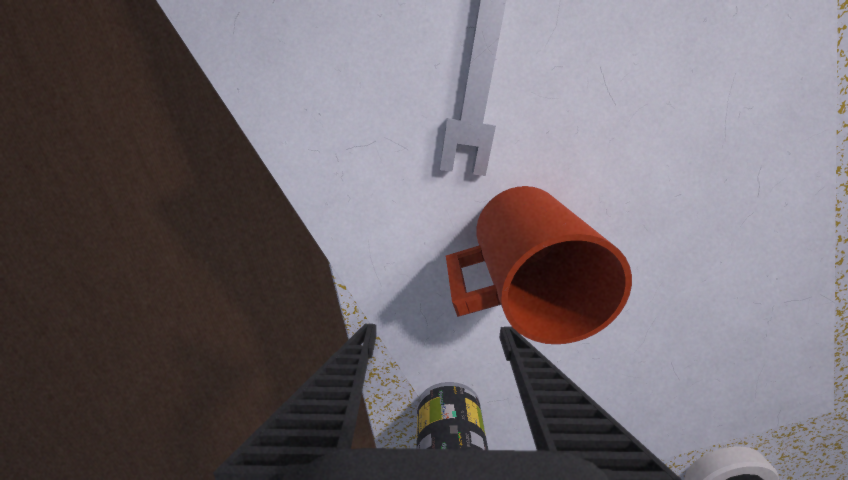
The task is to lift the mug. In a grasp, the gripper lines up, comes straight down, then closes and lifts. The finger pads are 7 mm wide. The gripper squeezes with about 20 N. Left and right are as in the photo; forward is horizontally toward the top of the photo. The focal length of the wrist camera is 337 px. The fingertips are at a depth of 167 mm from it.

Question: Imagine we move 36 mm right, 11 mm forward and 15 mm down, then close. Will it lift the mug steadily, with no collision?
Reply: No.

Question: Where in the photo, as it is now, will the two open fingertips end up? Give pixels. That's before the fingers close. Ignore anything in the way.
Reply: (448, 294) and (565, 296)
